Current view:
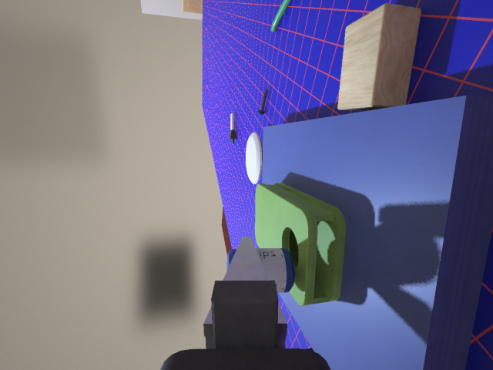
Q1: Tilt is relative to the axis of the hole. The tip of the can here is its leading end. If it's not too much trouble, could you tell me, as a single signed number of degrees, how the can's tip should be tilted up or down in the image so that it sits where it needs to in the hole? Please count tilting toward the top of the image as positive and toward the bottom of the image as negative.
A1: +5°
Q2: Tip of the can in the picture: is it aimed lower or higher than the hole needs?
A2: lower
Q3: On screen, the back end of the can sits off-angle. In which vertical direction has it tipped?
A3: Up
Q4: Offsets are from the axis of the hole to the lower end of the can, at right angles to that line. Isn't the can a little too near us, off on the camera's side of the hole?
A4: Yes
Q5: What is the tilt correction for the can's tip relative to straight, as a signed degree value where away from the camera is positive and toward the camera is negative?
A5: +5°
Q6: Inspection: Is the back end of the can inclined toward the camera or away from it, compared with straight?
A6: The back end is inclined 5° away from the camera.
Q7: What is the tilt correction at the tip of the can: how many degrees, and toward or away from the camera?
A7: 5° away from the camera
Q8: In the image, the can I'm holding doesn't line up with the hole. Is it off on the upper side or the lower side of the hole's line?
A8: lower
